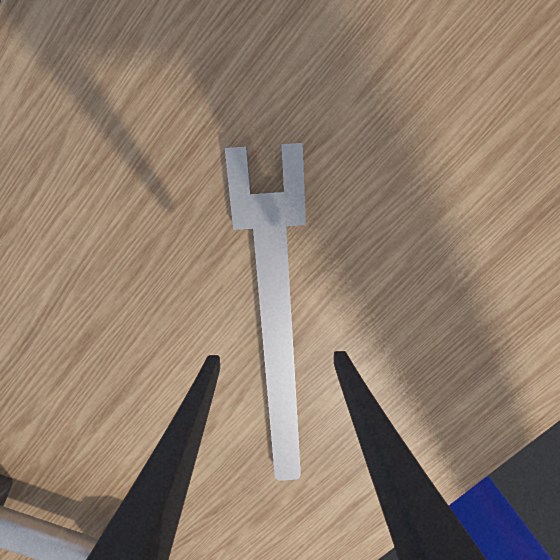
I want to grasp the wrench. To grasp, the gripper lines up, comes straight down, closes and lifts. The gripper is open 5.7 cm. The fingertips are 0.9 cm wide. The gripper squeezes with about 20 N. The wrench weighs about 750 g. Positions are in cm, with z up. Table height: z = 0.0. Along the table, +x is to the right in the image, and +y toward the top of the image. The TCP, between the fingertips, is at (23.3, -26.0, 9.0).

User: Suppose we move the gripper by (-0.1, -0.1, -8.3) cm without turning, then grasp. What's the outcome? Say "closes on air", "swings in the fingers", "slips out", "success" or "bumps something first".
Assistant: success

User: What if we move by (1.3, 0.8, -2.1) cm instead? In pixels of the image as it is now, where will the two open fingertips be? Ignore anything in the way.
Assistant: (249, 328) and (351, 325)

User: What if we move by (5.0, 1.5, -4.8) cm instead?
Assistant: (308, 300) and (397, 298)

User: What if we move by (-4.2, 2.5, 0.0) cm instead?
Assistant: (129, 314) and (249, 311)

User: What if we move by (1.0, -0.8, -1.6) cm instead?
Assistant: (243, 359) and (345, 356)
